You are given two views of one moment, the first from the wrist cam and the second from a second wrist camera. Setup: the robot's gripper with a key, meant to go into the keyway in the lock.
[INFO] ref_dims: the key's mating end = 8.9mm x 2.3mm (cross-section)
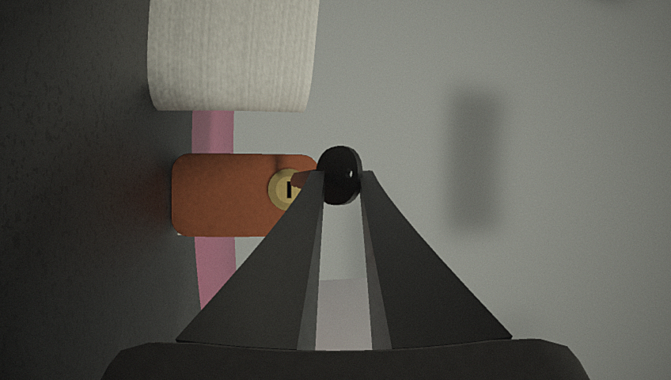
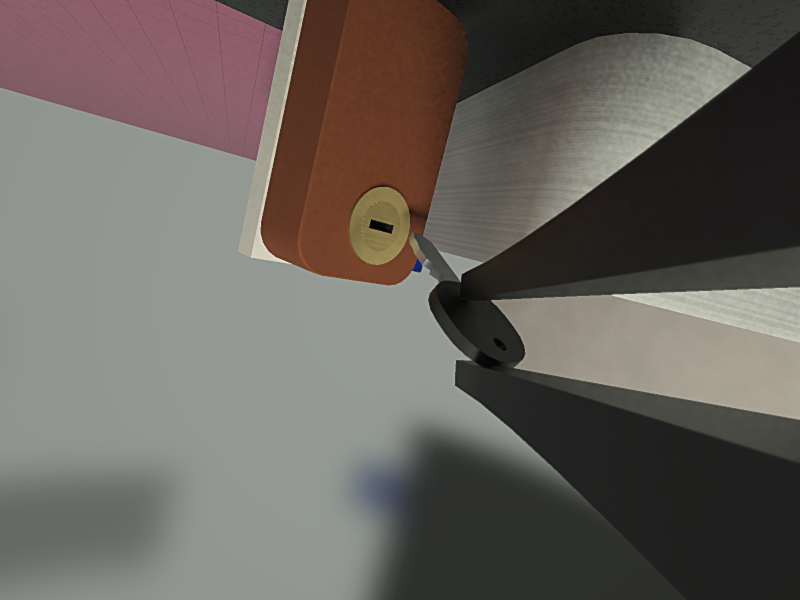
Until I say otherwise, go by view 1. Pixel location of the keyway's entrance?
(289, 189)
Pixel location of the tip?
(292, 182)
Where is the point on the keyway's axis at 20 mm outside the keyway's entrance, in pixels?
(293, 187)
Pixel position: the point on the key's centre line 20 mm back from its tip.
(317, 178)
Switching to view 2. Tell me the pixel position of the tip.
(414, 235)
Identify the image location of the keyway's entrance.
(381, 226)
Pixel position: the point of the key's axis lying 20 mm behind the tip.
(449, 285)
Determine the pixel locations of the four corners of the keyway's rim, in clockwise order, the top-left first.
(370, 218), (393, 225), (391, 233), (368, 227)
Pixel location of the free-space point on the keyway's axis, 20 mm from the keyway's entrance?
(428, 237)
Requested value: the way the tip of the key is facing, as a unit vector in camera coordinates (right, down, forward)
[-0.46, -0.73, 0.51]
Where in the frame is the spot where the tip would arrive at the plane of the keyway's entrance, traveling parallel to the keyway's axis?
(389, 229)
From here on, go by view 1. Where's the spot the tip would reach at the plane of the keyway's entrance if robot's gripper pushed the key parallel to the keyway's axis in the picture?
(289, 183)
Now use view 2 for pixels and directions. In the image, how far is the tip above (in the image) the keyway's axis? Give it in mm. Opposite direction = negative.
0
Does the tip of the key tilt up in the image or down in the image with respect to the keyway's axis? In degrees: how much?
up, 32°
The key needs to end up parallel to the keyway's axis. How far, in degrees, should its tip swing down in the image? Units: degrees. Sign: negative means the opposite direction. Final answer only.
32
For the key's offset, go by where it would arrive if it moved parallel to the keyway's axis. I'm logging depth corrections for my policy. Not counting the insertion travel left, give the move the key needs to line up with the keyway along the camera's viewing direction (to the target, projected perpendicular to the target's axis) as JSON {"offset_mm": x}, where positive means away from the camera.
{"offset_mm": -3}
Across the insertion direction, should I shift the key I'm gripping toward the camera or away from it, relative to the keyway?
I should shift it toward the camera.
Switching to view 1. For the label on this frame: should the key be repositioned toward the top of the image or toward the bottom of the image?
Bottom
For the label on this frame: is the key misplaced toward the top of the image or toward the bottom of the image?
Top
